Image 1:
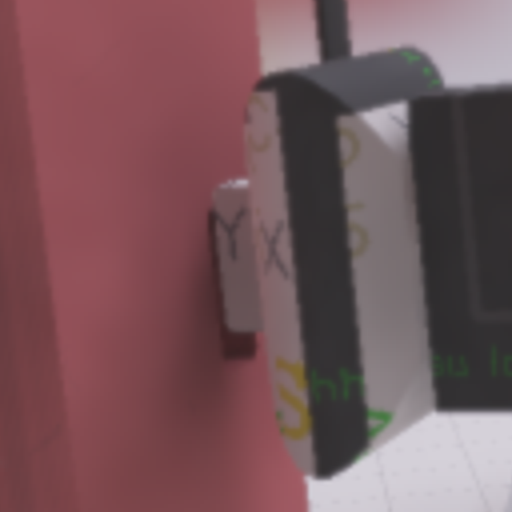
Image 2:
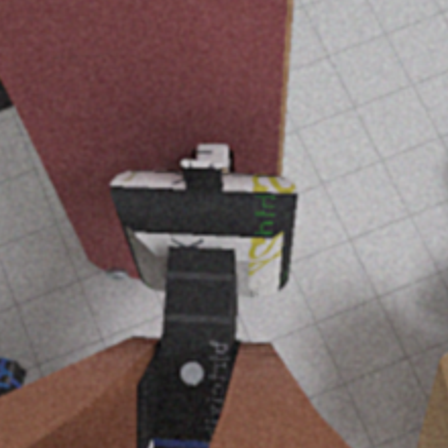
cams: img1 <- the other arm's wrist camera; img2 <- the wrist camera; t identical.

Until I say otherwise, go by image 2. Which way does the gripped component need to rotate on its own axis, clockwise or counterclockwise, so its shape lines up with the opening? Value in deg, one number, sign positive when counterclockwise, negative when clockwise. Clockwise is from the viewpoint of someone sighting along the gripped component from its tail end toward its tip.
0
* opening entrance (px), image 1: (233, 284)
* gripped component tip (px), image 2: (214, 162)
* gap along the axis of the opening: 0.2 mm
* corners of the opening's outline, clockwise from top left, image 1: (206, 207), (240, 196), (258, 358), (225, 375)
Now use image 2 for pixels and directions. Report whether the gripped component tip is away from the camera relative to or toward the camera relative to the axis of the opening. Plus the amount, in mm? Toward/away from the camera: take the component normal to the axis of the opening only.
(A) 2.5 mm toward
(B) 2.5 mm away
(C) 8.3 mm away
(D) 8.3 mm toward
A
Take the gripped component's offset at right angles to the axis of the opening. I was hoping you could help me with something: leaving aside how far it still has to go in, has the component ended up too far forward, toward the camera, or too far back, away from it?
forward
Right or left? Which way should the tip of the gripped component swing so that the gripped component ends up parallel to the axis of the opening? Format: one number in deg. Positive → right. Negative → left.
0
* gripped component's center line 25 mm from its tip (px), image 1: (502, 245)
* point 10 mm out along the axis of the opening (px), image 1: (336, 281)
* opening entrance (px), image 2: (214, 169)
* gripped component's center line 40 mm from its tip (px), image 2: (197, 406)
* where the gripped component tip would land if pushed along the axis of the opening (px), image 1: (230, 256)
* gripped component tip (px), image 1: (231, 255)
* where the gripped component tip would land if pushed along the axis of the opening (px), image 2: (214, 161)
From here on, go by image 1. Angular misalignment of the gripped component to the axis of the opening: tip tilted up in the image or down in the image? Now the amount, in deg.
0 deg
